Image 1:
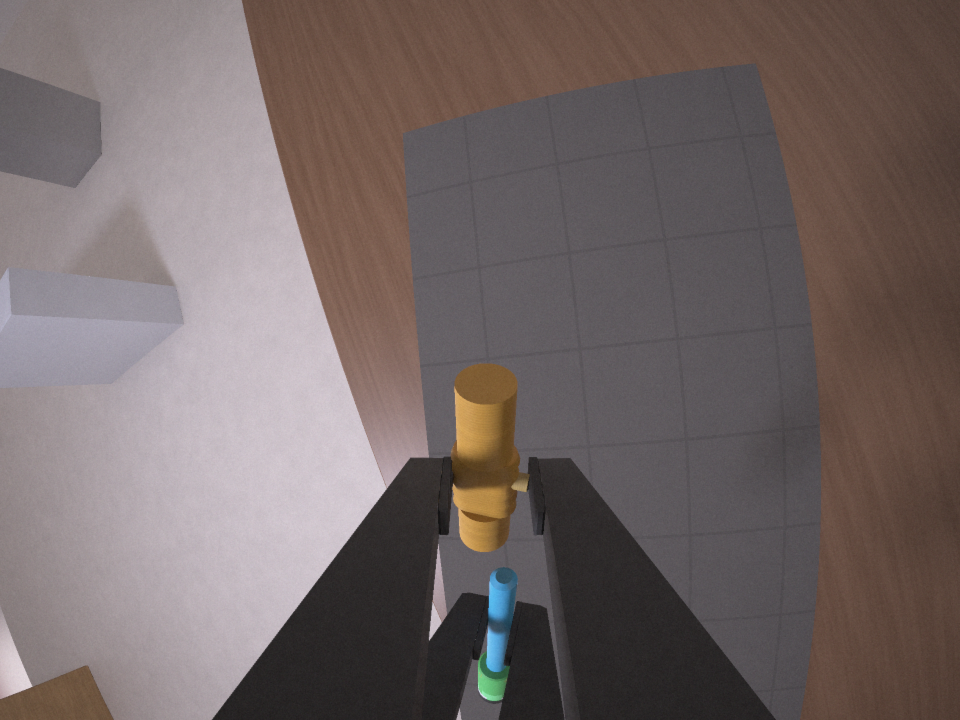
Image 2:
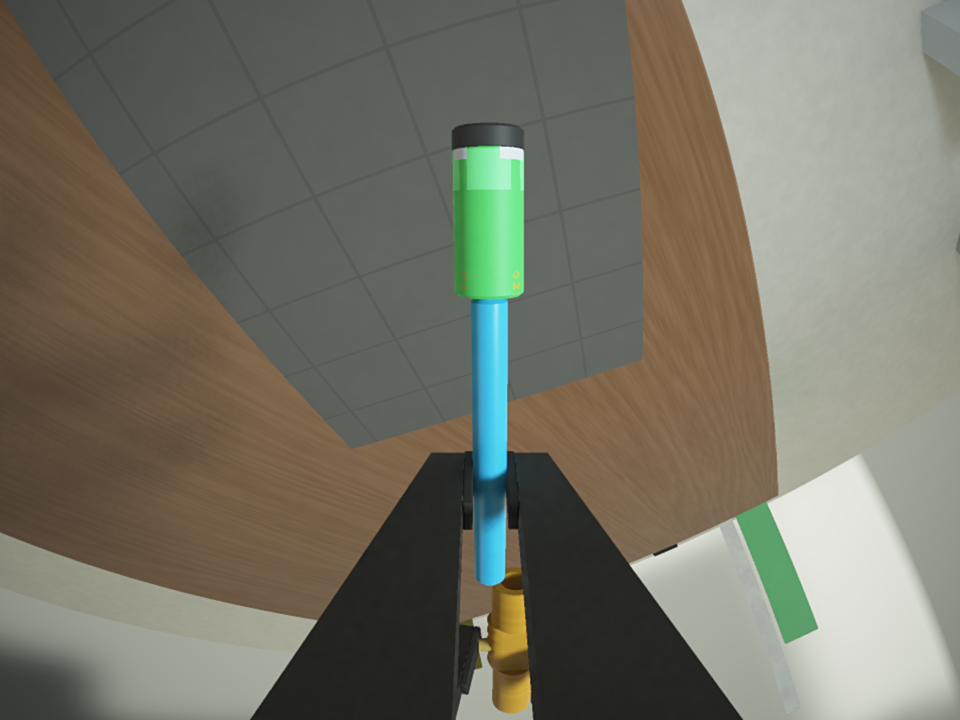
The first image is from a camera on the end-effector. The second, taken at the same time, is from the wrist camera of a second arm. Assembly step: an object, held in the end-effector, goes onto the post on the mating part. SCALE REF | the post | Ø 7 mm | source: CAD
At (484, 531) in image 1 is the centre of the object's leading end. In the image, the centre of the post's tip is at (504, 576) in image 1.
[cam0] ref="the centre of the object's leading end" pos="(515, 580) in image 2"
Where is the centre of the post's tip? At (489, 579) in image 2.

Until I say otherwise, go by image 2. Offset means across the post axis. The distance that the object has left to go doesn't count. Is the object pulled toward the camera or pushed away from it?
pushed
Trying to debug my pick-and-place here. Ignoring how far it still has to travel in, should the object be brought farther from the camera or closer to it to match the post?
Closer
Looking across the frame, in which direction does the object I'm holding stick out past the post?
To the right.
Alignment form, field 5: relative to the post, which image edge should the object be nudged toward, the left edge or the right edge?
Left edge
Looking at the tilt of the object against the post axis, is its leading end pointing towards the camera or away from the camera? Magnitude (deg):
Away, 1°
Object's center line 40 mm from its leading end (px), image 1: (485, 418)
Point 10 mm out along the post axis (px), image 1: (505, 556)
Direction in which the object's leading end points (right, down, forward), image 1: [0.00, 0.78, 0.62]
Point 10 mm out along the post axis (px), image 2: (489, 610)
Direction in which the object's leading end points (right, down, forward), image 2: [-0.01, -0.97, -0.26]
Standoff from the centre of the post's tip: 7 mm
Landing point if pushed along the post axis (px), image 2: (516, 559)
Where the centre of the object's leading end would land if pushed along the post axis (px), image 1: (484, 546)
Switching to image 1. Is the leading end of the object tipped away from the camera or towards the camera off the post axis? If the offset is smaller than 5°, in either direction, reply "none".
none
